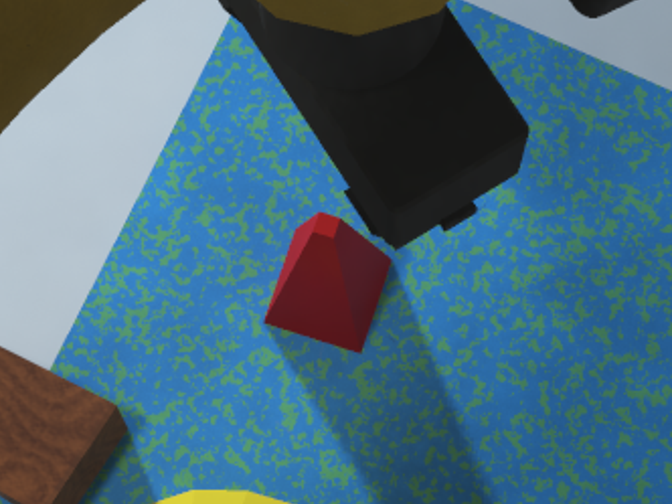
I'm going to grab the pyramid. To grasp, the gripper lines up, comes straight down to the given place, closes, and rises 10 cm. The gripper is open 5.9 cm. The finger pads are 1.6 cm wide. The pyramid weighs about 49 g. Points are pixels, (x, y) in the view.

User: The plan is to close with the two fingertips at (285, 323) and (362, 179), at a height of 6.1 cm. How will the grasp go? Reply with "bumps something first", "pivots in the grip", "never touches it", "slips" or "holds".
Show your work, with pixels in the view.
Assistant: Way in: clear.
The fingers overlap it by 2.7 cm from their tips.
Width at the pads: 1.8 cm
Once gripped, the pads press on it about 10° from head-on.
Weight: about 49 g
Center of mass: (327, 272), 0.0 cm horizontally from the middle of where it's gripped
The pads can hold that.
Answer: holds
